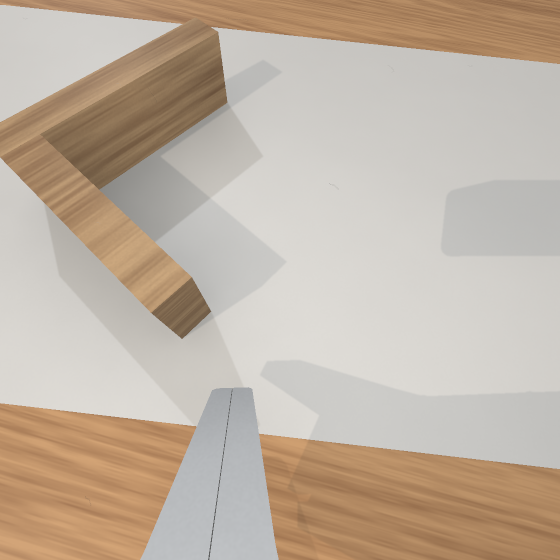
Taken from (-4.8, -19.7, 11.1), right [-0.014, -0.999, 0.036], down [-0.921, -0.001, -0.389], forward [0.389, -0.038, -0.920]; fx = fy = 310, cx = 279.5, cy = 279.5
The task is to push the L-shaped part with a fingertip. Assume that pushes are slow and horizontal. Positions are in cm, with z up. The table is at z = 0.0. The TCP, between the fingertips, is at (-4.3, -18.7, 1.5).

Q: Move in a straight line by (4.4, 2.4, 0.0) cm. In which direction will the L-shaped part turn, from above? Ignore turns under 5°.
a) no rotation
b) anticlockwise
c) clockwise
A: a

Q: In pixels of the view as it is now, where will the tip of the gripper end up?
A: (167, 256)

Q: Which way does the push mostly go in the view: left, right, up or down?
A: up
